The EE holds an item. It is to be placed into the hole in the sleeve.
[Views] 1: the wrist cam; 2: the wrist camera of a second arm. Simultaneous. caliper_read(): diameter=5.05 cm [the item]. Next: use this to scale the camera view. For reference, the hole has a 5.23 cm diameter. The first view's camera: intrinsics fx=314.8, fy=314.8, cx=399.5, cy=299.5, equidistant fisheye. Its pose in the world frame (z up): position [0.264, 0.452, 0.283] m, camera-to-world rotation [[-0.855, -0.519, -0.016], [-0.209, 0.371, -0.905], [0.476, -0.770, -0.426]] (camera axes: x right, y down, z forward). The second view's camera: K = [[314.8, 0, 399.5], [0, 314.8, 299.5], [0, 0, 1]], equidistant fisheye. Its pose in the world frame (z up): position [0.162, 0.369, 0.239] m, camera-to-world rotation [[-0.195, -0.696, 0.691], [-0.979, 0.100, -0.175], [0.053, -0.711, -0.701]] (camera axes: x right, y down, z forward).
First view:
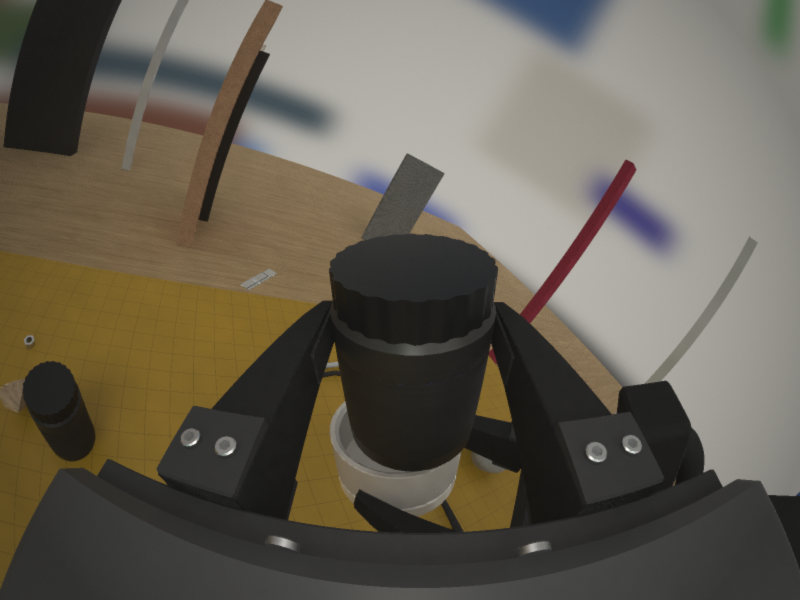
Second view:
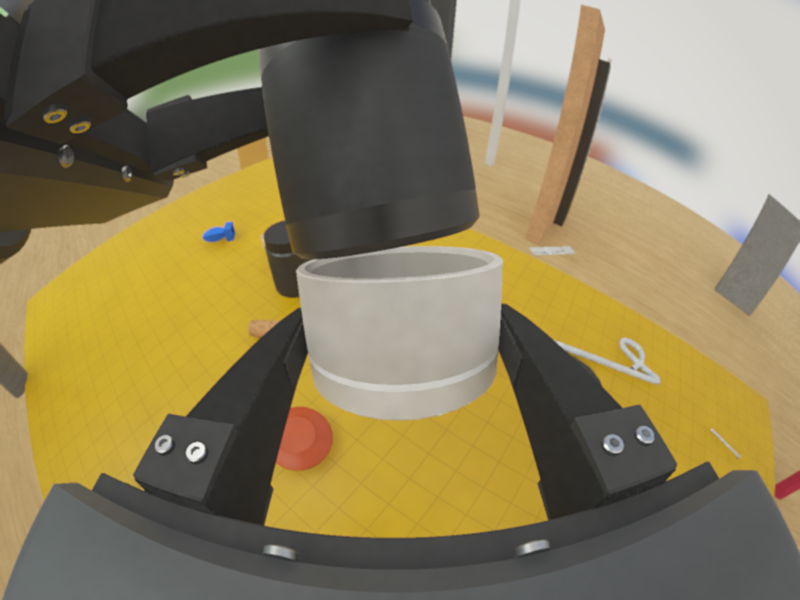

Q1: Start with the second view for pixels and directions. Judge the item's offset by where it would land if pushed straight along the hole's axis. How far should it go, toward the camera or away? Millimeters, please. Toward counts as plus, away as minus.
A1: -8 mm

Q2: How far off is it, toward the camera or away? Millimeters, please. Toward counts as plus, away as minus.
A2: +8 mm

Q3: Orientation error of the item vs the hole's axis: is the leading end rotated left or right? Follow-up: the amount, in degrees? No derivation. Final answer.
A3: right, 7 degrees

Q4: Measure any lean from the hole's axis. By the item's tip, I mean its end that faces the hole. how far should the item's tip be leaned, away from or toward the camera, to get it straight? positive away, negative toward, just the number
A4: -2°

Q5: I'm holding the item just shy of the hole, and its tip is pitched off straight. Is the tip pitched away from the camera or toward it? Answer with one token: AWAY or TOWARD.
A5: AWAY

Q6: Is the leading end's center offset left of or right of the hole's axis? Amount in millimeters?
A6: left, 3 mm

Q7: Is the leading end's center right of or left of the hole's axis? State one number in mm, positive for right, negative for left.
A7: -3

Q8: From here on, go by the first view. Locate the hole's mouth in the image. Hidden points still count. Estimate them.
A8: (397, 424)

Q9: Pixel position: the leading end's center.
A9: (411, 422)

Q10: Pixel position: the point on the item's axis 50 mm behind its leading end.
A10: (412, 324)

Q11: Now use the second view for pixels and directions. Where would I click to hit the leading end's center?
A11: (386, 236)

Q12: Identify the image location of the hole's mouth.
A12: (399, 258)

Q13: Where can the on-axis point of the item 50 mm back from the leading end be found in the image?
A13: (354, 64)

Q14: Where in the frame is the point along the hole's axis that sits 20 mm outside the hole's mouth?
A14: (395, 190)

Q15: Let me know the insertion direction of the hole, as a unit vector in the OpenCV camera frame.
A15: [0.05, 0.96, 0.28]

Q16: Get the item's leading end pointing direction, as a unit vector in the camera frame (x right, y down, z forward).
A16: [0.17, 0.93, 0.31]

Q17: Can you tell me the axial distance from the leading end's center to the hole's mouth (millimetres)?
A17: 7 mm

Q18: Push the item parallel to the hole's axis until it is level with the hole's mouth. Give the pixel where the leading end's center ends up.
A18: (387, 263)

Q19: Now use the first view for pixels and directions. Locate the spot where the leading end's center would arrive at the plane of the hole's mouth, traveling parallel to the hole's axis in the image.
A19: (411, 433)
